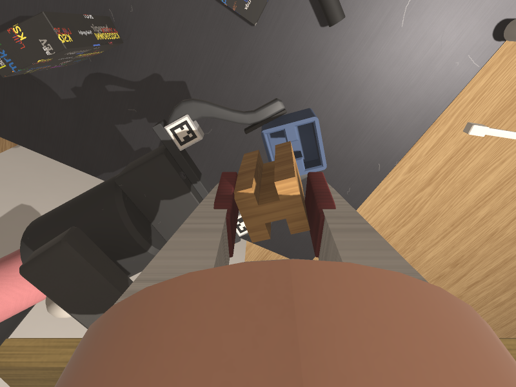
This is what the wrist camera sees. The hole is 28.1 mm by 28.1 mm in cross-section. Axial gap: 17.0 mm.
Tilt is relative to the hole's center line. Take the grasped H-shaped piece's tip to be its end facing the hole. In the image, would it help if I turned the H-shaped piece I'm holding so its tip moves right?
No
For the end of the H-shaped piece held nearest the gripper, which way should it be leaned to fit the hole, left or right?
right
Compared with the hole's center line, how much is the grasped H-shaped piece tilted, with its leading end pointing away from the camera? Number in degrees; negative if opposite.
+0.6
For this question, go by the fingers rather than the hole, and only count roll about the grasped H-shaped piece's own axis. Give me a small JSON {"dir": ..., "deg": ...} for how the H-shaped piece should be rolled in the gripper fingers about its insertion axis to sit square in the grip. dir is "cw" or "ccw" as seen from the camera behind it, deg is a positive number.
{"dir": "cw", "deg": 17.1}
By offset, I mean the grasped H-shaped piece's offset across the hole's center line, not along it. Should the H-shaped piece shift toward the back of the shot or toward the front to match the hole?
Toward the front
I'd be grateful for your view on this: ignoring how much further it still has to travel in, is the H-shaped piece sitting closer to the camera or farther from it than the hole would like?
farther
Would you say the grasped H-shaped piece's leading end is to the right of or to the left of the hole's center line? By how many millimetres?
14 mm left
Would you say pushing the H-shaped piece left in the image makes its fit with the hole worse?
Yes
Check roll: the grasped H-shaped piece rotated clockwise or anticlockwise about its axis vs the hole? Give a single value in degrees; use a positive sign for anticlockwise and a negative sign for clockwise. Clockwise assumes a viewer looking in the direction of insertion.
+1.7
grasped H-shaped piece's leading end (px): (273, 168)
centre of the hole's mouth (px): (294, 150)
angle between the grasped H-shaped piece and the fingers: 5.1°
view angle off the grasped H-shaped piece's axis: 23.3°
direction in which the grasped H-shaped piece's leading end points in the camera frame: [0.05, -0.47, 0.88]
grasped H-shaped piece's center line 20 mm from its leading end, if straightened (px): (274, 185)
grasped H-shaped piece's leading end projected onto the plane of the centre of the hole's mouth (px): (273, 157)
